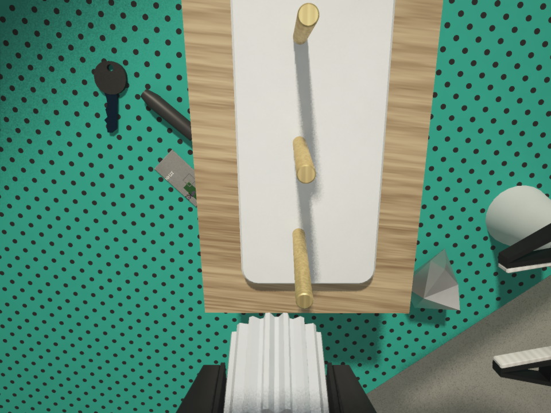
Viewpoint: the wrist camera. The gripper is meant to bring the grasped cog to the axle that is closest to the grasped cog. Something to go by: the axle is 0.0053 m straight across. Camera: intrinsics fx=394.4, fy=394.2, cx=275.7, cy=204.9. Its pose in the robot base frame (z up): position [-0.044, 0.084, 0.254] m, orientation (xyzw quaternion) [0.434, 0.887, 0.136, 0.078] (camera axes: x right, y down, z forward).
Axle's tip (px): (304, 301)
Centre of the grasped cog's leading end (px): (276, 340)
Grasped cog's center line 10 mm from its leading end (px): (276, 379)
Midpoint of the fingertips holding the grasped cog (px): (276, 378)
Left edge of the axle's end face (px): (295, 301)
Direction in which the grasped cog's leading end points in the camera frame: [0.00, -0.62, 0.79]
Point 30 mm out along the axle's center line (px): (310, 373)
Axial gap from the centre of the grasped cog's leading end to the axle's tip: 19.6 mm
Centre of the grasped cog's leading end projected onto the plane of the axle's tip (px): (277, 298)
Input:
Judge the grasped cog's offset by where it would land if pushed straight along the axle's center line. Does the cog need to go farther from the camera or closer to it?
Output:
Farther from the camera, by 1.2 mm.
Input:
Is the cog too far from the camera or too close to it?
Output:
Too close to the camera, by 1.2 mm.
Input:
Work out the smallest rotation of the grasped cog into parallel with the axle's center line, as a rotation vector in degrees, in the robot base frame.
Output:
[13, -15, 0]
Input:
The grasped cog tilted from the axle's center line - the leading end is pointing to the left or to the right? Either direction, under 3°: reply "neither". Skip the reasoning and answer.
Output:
neither
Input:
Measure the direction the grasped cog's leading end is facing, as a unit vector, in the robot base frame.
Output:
[-0.26, -0.23, -0.94]
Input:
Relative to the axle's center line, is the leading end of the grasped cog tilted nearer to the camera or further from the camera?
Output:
Nearer
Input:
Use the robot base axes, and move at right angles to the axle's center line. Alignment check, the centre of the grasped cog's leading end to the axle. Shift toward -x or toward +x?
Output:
-x
